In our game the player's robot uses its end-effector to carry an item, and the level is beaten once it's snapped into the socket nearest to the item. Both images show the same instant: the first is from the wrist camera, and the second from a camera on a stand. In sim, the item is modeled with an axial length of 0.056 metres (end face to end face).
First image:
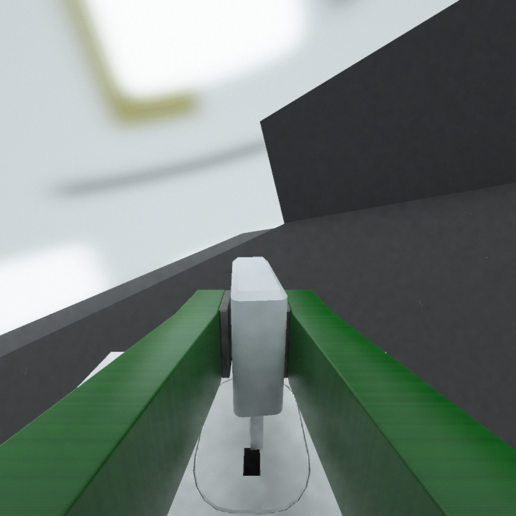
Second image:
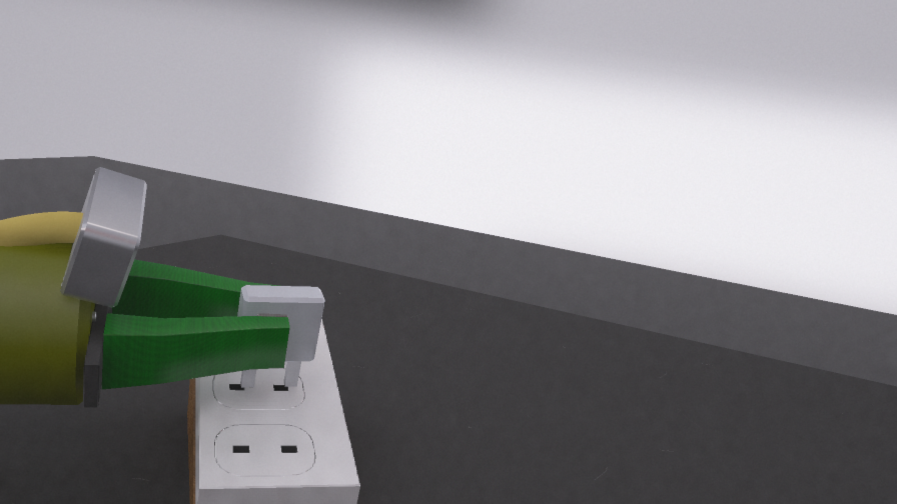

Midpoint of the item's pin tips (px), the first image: [253, 410]
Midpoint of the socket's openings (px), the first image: [252, 426]
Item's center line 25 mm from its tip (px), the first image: [253, 353]
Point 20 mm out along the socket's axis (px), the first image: [252, 380]
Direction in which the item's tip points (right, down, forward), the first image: [-0.01, 0.97, 0.23]
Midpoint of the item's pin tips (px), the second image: [268, 385]
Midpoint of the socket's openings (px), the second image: [259, 387]
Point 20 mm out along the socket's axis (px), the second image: [263, 355]
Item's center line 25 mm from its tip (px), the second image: [275, 344]
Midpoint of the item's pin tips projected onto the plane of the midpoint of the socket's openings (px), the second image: [268, 388]
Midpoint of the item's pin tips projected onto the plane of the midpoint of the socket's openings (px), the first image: [253, 413]

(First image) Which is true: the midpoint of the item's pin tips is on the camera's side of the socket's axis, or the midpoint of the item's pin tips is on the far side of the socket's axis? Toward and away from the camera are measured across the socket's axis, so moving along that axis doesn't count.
Far side

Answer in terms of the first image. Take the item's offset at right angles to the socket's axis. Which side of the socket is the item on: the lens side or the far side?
the far side

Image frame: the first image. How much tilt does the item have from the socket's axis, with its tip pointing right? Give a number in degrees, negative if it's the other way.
0

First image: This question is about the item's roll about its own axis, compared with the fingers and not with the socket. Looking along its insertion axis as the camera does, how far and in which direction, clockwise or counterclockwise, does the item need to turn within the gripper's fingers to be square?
It needs to turn 5° clockwise in the fingers.

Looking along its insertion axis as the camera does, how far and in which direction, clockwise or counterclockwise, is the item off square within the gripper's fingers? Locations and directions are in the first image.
It's 5° counterclockwise off square in the fingers.

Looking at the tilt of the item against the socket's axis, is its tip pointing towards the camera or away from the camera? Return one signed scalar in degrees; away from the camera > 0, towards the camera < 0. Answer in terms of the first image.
-1

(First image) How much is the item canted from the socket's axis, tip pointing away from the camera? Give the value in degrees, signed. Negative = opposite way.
-1

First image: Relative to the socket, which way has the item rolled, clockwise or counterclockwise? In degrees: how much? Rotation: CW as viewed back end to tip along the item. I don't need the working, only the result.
5° counterclockwise

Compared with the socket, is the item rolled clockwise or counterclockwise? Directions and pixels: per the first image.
Counterclockwise

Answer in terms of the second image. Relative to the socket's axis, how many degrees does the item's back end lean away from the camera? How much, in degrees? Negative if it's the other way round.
0
